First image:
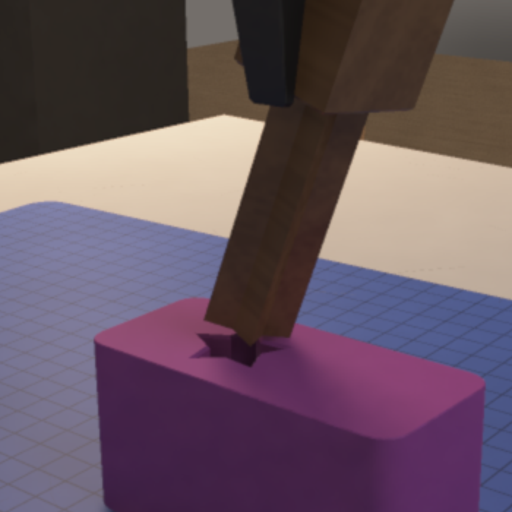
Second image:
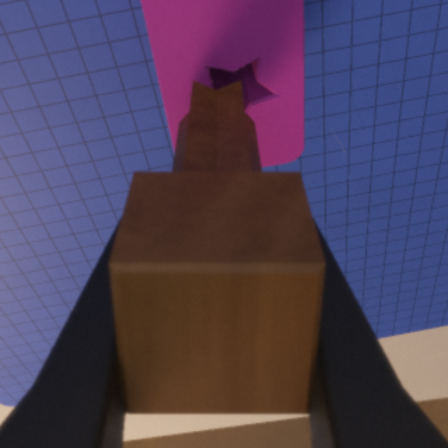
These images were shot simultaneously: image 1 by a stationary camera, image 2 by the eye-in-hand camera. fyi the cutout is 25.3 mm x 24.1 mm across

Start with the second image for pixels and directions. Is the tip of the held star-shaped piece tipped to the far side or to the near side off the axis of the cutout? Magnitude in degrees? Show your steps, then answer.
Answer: If it were straight, the held star-shaped piece would be seen about 40° from end-on
It's seen about 23° from end-on
Its tail end leans 40 - 23 = 17° to the near side, so its tip points to the far side
Answer: Far side, 17°

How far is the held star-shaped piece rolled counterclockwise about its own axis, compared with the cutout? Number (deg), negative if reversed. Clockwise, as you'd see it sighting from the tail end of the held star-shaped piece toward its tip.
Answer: -7

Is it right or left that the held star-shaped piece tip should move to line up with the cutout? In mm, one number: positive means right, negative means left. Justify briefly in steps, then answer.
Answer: Tip at (216, 110), cutout at (236, 91)
Gap along the axis ≈ 4.1 mm
Pushed straight in, it lands at (215, 102)
Its miss has a component of 22.6 px left
Scale that way ≈ 3.13 px/mm
Offset = 22.6 / 3.13 = 7.2 mm
Answer: 7.2

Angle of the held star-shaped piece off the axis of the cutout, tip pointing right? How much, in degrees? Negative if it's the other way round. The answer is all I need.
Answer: 4

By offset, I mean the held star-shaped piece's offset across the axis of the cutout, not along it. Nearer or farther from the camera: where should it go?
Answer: nearer
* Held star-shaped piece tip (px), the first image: (245, 321)
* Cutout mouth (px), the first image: (237, 346)
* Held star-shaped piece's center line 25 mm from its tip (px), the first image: (271, 241)
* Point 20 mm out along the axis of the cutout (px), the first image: (235, 275)
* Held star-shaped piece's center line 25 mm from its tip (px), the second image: (216, 145)
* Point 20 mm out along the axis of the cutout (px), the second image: (246, 133)
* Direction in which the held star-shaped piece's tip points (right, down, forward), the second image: [0.01, -0.43, 0.90]
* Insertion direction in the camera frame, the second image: [-0.12, -0.67, 0.73]
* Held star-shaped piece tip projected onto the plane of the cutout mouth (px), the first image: (245, 335)

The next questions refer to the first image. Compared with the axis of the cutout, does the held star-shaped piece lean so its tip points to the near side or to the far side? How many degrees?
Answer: Far side, 8°

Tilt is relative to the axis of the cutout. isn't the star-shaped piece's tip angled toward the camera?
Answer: no

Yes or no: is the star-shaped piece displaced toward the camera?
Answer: No

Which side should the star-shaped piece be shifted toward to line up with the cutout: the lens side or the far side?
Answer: the lens side
